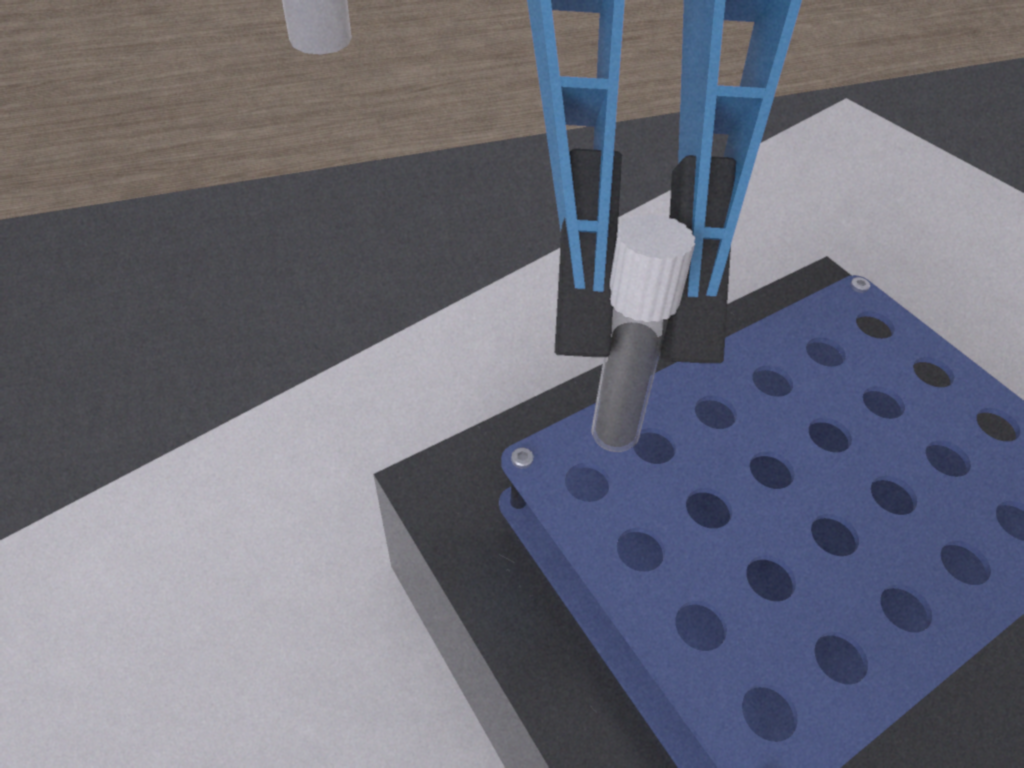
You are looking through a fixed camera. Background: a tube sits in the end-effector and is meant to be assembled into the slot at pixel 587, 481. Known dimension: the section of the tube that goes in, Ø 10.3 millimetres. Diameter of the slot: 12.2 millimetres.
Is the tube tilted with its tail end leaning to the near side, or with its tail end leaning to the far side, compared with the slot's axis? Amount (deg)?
5 deg to the far side
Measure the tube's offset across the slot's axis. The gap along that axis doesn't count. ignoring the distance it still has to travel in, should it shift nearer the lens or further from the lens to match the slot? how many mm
further from the lens, 12 mm
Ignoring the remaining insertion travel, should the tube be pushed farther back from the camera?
Yes.
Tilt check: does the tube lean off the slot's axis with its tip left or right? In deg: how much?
2 deg right
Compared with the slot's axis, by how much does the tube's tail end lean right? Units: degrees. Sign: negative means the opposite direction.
-2
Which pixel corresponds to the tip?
[614, 435]
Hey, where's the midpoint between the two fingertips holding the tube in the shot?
[636, 359]
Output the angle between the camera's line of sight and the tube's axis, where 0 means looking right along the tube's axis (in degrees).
42
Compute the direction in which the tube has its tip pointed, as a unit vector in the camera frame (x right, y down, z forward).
[-0.04, 0.70, 0.71]
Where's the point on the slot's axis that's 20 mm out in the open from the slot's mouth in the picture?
[597, 439]
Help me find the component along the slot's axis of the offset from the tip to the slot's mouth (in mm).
40
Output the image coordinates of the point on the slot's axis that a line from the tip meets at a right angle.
[608, 389]
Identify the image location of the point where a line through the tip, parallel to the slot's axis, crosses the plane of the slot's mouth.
[592, 523]
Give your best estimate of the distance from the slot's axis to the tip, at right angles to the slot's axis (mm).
13
